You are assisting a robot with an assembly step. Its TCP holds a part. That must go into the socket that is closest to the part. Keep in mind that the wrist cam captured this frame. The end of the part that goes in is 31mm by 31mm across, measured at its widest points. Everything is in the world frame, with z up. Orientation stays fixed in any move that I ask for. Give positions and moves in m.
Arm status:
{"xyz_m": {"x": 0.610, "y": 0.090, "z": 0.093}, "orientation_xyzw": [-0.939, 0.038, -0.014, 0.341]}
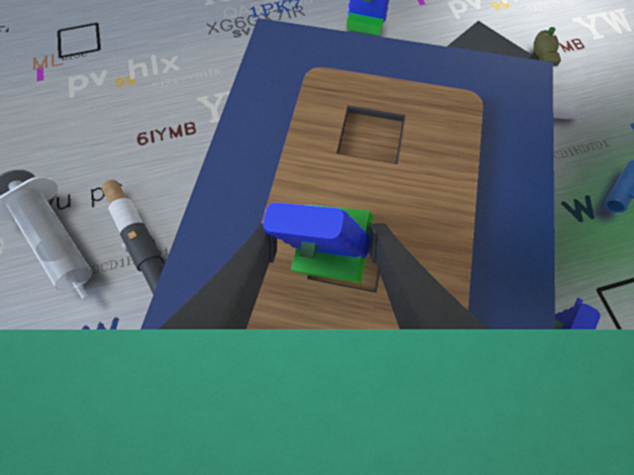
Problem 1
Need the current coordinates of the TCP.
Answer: {"x": 0.610, "y": 0.090, "z": 0.093}
